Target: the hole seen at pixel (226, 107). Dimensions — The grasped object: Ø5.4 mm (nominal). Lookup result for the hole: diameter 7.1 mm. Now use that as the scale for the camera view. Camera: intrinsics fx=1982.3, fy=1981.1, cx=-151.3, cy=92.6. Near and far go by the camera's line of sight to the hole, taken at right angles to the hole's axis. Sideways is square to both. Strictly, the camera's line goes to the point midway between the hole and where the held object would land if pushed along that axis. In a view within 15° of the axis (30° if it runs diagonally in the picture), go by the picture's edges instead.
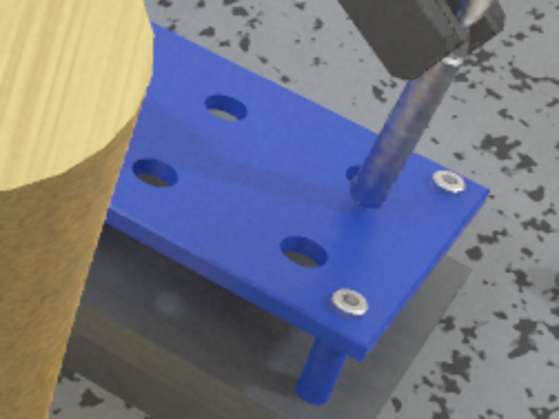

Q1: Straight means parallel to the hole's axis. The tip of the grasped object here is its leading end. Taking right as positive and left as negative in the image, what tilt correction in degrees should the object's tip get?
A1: 5.1°
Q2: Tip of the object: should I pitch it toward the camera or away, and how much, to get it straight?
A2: Toward, 3.5°
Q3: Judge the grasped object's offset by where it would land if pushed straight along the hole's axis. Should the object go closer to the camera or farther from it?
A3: Farther
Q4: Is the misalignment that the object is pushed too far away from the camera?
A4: No
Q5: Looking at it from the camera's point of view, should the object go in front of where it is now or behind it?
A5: behind
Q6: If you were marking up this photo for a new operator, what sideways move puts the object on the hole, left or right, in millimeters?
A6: Left, 24.3 mm
